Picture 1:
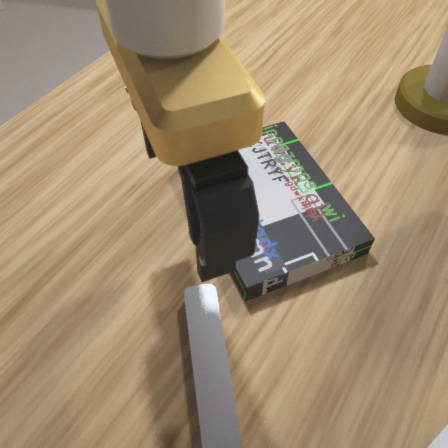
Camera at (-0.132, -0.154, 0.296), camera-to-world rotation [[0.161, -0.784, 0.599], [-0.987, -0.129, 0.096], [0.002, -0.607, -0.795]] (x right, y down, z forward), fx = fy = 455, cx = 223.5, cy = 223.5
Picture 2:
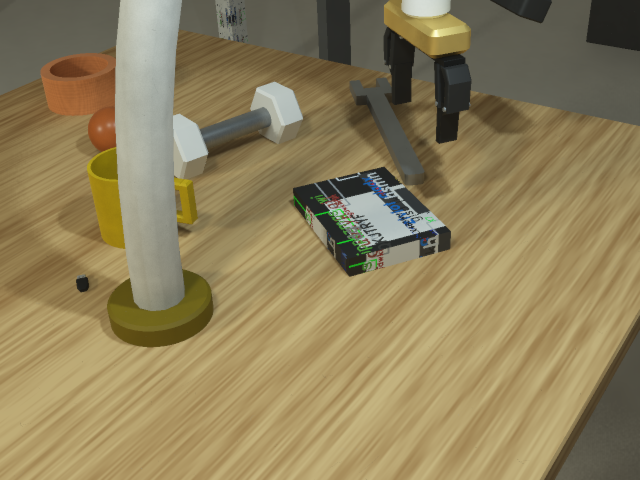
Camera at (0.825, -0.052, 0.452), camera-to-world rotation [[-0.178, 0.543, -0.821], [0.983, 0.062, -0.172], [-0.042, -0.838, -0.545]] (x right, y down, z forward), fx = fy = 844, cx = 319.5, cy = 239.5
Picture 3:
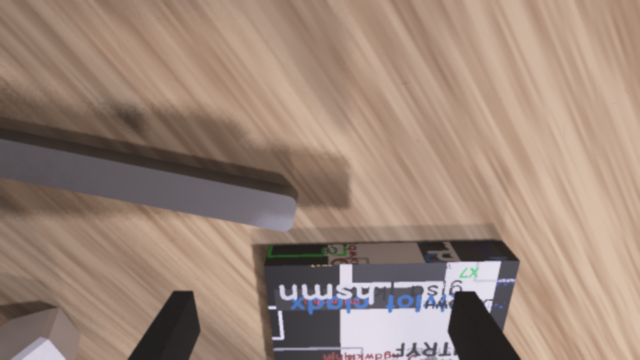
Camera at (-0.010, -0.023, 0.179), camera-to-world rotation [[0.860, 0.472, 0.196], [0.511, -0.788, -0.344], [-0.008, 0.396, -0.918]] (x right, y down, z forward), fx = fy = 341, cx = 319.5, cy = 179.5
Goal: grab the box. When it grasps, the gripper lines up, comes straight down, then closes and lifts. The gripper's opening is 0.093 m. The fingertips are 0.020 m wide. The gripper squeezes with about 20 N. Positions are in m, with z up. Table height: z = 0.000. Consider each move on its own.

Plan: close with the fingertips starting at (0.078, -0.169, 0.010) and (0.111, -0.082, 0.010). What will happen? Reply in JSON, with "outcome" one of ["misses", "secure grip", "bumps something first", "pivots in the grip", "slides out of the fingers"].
{"outcome": "bumps something first"}

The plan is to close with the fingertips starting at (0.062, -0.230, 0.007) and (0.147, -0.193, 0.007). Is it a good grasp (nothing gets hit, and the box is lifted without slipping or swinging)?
No
